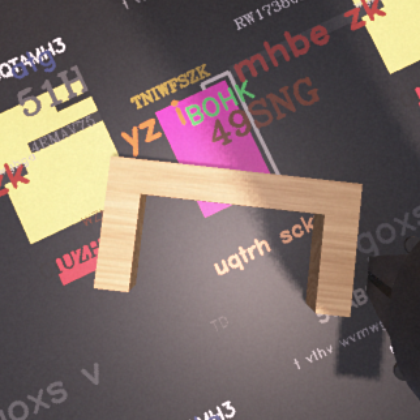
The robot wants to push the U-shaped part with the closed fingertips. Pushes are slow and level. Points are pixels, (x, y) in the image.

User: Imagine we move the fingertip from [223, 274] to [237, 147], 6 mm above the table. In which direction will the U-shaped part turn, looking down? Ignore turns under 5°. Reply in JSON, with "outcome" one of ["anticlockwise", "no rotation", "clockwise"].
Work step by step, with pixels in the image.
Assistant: In the image, it goes mostly up.
The center of mass is at [230, 215].
The push's line passes through the center of mass.
Pushing up, through the center of mass, slides it with almost no turn.
Answer: {"outcome": "no rotation"}
